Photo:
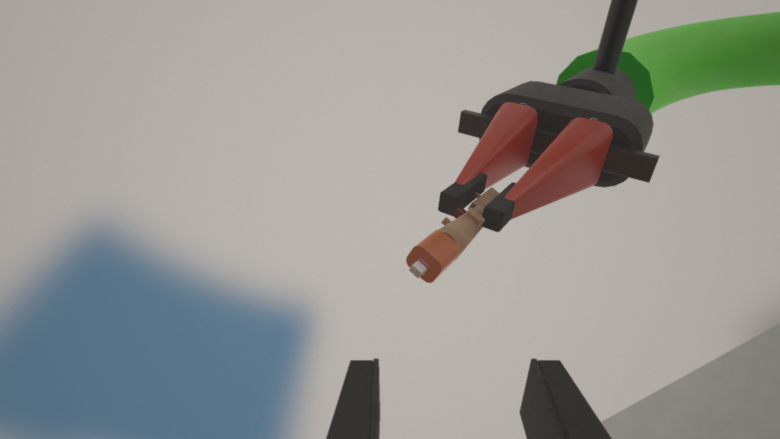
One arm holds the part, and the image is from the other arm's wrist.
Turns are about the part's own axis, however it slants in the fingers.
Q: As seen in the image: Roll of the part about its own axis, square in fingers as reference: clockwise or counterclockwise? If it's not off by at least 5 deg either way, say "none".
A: clockwise
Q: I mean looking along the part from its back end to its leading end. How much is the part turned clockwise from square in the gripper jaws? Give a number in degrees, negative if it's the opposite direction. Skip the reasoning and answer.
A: -23.5
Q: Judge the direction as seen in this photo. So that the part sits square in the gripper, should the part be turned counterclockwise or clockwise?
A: counterclockwise
